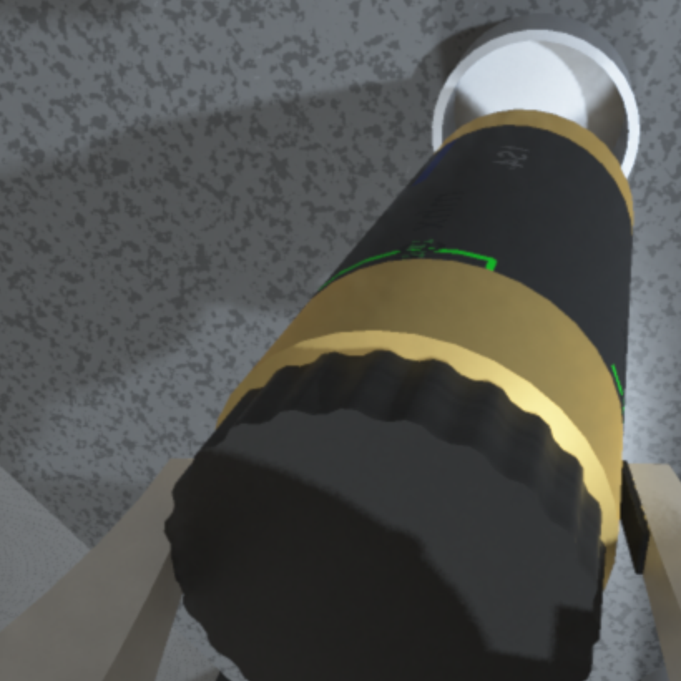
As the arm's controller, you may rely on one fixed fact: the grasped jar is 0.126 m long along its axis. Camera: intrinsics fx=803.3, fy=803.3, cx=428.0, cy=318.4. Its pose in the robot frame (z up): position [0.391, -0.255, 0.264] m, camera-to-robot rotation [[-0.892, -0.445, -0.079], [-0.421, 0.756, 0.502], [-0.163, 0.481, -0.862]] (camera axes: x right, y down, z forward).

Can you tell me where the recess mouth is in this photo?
[533, 137]
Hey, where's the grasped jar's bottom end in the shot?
[522, 215]
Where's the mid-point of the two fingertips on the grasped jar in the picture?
[418, 477]
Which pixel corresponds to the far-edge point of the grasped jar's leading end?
[507, 302]
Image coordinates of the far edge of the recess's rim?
[518, 222]
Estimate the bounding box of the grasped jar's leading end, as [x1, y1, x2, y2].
[427, 116, 624, 304]
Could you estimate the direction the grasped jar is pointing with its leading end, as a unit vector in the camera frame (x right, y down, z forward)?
[0.24, -0.45, 0.86]
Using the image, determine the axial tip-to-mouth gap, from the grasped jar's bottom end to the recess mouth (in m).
0.0468
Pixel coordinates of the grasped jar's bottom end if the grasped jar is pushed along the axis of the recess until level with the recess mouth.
[532, 157]
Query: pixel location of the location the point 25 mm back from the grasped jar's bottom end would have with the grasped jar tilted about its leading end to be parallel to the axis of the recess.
[515, 257]
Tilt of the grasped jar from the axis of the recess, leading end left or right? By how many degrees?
4° right
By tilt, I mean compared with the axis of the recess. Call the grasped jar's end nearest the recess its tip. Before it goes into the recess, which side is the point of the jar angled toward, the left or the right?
It's angled toward the right.
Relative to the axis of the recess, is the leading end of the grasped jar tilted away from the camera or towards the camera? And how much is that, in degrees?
1° away
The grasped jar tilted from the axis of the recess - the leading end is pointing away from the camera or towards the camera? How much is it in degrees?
1° away
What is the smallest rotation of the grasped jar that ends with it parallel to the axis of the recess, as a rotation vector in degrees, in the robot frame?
[0, -5, 0]
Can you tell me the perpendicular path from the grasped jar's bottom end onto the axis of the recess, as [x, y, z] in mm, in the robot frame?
[2.7, -5.3, 0.0]
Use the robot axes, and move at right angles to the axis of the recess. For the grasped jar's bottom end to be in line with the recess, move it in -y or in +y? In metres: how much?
0.0053 m -y
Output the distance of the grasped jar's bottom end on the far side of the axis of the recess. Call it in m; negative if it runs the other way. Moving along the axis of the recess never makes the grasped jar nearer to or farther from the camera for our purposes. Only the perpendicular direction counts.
0.0059
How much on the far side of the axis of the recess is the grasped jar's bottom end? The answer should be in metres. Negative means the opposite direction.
0.0059
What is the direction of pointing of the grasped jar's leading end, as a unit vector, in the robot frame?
[-0.08, -0.01, -1.00]
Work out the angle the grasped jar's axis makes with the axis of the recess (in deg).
5
